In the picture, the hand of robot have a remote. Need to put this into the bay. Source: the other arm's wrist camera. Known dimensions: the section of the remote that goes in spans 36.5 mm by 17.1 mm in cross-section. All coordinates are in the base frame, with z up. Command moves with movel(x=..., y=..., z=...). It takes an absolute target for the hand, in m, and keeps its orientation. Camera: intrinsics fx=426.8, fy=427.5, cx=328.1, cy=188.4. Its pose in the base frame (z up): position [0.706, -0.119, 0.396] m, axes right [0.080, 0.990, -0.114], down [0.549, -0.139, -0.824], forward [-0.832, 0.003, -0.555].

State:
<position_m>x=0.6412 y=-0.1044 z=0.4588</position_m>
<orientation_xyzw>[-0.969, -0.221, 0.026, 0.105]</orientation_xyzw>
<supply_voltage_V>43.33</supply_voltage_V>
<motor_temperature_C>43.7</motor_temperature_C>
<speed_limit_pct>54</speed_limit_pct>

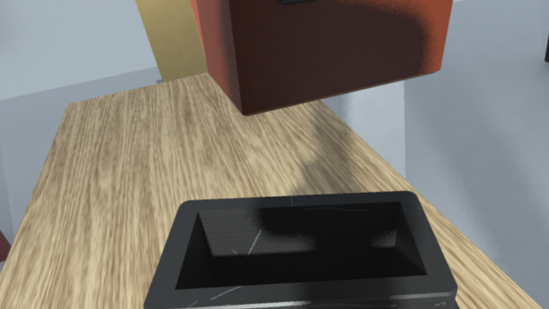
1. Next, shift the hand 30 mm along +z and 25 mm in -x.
movel(x=0.6162, y=-0.1044, z=0.4888)

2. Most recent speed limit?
54%
